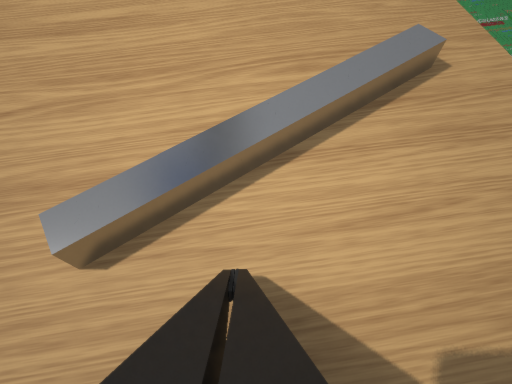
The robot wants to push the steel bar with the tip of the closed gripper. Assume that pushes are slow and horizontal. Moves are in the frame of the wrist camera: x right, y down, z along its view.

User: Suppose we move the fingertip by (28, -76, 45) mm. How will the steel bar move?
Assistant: It slides along with almost no turn.

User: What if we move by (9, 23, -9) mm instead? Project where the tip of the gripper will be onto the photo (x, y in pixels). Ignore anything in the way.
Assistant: (257, 340)

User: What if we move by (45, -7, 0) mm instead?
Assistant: (345, 256)

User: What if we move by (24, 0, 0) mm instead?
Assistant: (295, 273)

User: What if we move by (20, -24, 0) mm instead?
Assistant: (284, 214)
